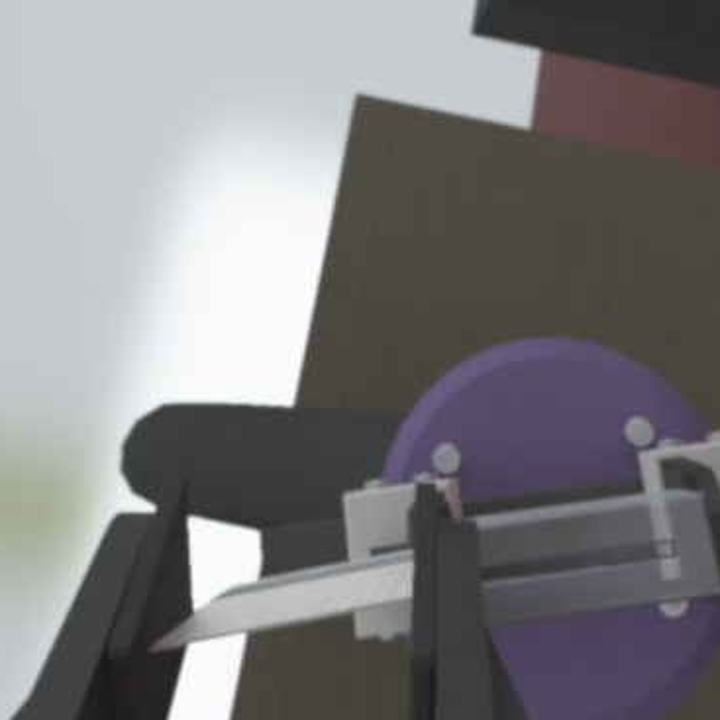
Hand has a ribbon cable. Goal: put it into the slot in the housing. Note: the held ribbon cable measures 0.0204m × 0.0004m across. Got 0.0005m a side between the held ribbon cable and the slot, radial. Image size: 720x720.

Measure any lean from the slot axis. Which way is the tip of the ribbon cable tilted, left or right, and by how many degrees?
Left, 2 degrees
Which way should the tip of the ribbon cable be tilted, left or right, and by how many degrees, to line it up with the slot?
Right, 2 degrees
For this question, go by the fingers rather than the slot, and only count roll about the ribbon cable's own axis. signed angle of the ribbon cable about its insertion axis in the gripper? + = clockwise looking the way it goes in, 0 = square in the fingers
-12°
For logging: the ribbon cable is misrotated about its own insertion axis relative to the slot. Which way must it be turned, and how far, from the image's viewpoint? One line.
clockwise 3 degrees
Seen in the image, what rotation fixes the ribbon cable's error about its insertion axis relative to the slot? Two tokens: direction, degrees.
clockwise 3
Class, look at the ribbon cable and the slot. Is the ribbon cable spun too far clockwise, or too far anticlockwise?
anticlockwise
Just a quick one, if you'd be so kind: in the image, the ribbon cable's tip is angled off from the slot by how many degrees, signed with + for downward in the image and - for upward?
-2°
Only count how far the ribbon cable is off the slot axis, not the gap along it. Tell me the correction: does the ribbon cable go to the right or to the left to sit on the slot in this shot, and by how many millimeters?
To the right, 24.2 millimeters
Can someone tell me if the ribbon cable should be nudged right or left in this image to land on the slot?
It should be nudged right.
